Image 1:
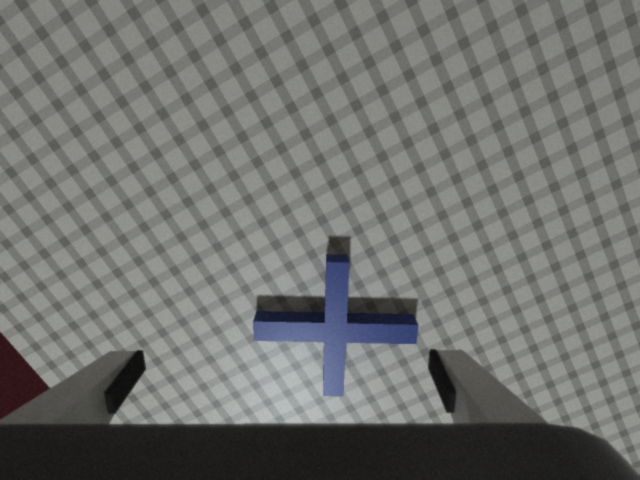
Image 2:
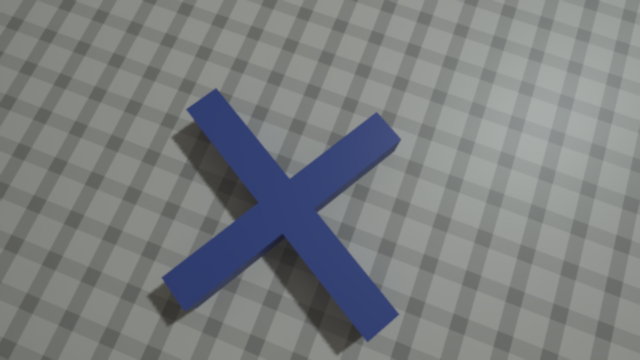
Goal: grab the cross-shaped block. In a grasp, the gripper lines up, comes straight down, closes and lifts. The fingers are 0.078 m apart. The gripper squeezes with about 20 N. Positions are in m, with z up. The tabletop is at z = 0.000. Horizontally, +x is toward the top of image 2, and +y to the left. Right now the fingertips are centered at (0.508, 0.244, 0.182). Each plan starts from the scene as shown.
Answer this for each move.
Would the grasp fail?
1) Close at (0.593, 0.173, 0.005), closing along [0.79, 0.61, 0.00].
No
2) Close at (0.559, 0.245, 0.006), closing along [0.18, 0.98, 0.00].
Yes
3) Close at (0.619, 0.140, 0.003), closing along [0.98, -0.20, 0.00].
Yes
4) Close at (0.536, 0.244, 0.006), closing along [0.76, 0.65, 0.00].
Yes
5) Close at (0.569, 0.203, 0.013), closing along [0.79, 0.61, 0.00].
No
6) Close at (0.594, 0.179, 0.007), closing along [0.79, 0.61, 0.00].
No
